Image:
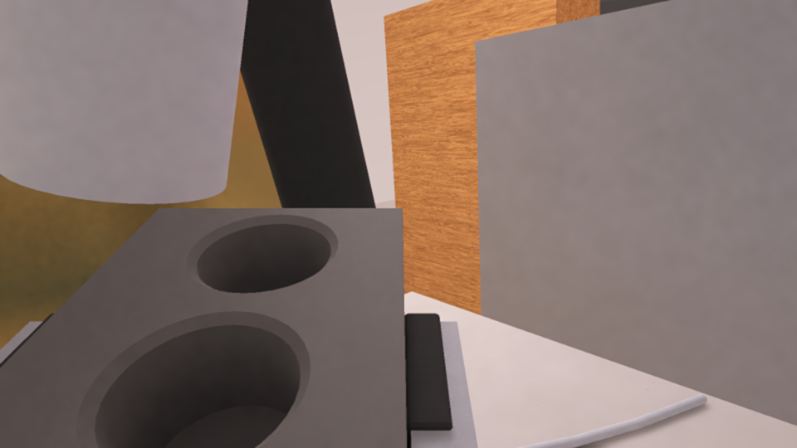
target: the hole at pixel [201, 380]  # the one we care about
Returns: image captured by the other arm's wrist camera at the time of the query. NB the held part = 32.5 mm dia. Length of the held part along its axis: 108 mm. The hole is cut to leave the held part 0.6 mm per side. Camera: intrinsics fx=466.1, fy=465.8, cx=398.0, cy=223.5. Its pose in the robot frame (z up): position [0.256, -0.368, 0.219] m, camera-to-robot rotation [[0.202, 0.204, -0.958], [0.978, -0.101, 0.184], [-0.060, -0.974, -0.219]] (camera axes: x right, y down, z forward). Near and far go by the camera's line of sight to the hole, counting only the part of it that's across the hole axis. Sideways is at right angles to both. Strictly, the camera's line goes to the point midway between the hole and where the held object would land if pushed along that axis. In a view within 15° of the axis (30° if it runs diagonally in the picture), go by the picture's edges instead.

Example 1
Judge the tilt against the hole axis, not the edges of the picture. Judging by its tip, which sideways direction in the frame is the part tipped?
Left

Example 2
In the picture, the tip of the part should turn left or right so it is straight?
right

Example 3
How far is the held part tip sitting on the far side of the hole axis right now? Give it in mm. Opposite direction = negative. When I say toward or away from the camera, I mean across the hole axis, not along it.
18

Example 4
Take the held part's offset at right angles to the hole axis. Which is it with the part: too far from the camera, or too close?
Too far from the camera, 18 mm.

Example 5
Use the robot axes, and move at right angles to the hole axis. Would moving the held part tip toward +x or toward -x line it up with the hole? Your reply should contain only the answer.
+x

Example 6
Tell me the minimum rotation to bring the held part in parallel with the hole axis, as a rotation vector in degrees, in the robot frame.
[14, 9, -4]

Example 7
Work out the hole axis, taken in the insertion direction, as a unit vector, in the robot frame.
[-0.28, 0.00, -0.96]

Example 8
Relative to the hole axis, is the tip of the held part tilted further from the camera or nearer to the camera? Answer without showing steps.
Nearer

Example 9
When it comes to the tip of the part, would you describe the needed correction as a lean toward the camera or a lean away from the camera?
Away

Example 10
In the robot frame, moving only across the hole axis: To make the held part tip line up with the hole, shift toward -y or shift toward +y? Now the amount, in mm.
8 mm +y
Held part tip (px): (124, 172)
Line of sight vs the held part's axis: 75 deg
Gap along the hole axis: 33 mm
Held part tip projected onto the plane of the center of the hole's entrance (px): (170, 325)
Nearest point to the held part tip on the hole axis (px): (153, 211)
